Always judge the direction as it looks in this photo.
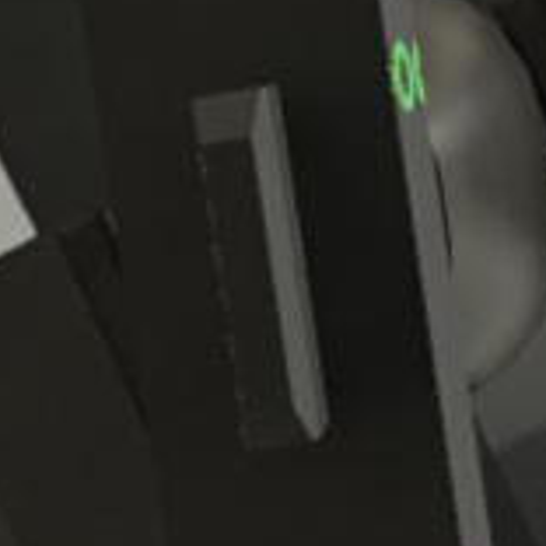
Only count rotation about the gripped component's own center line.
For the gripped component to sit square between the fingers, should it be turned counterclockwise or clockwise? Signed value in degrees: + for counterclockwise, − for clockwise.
18
